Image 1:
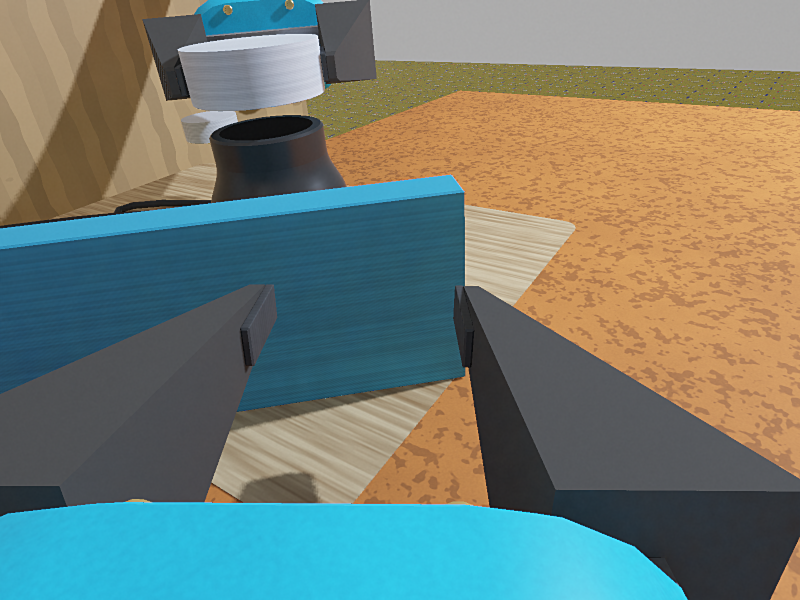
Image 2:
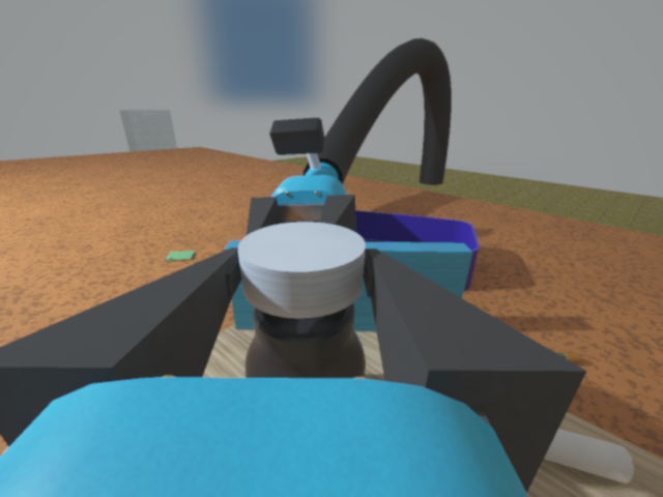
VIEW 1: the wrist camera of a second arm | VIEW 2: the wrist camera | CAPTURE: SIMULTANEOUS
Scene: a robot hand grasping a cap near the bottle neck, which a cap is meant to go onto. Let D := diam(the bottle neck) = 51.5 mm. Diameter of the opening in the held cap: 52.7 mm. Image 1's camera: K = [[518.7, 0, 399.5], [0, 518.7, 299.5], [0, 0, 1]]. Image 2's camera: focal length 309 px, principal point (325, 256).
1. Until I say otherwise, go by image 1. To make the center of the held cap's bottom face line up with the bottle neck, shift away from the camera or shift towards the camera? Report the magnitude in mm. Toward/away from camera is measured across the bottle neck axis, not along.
Away, 0.3 mm
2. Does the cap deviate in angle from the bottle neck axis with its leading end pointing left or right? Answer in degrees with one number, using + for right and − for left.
0
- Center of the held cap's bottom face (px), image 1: (260, 96)
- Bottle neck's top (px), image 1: (266, 127)
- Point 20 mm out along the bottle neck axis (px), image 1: (257, 80)
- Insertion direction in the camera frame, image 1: [0.07, 0.85, 0.53]
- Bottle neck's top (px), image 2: (304, 306)
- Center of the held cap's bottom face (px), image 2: (303, 283)
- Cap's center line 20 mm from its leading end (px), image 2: (302, 245)
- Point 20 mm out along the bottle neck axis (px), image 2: (303, 272)
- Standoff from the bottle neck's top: 13.7 mm
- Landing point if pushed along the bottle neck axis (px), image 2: (304, 306)
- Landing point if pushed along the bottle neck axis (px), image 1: (266, 127)
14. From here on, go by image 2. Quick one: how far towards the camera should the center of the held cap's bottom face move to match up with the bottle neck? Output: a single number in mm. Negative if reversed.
0.3
